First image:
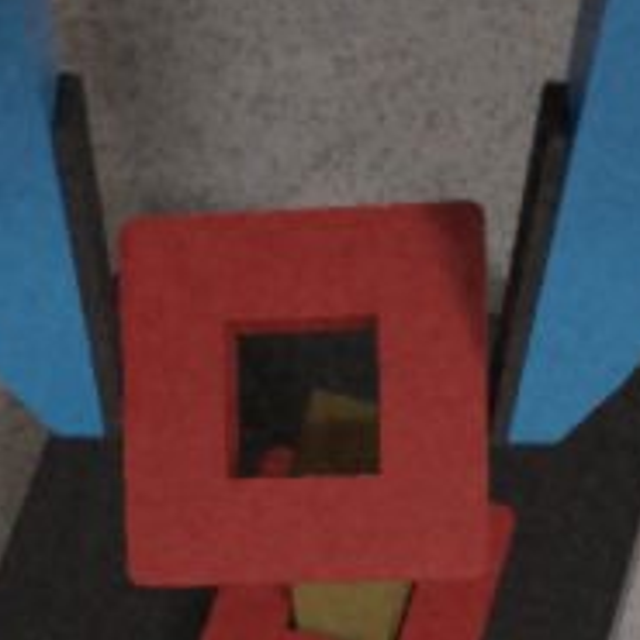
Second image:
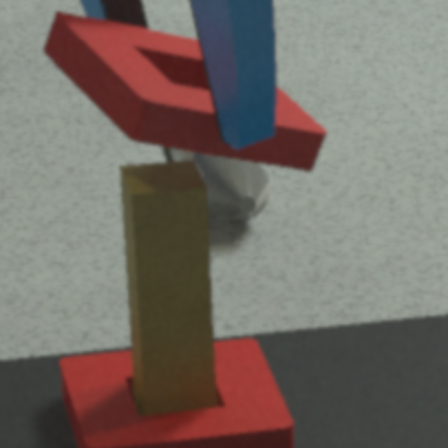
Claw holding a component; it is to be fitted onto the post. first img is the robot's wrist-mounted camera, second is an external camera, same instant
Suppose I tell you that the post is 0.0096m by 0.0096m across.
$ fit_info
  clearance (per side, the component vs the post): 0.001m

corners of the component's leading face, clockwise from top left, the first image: (135, 236), (486, 217), (488, 579), (145, 587)

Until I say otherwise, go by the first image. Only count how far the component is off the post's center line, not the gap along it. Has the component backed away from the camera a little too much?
No

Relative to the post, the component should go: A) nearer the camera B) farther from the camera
B
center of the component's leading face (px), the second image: (177, 112)
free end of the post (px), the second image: (163, 176)
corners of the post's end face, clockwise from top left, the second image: (119, 165), (193, 159), (207, 188), (131, 194)

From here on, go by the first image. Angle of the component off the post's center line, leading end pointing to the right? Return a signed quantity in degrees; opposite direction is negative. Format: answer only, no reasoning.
6

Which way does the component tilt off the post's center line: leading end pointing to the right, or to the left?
right
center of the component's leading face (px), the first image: (311, 407)

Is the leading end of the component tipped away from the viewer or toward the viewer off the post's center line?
away

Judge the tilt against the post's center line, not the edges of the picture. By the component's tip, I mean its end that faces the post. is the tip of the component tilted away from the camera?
yes
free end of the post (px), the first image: (353, 453)
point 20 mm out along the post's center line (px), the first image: (351, 324)
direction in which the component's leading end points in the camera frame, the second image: [-0.40, 0.85, 0.33]
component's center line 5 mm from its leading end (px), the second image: (190, 76)

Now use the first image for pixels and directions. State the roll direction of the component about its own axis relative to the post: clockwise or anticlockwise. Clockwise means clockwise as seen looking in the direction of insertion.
anticlockwise

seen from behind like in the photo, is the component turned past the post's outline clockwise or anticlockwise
anticlockwise
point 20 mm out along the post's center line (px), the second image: (154, 29)
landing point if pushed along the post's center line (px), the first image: (315, 464)
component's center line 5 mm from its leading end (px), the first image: (302, 399)
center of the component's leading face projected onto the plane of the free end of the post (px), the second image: (181, 183)
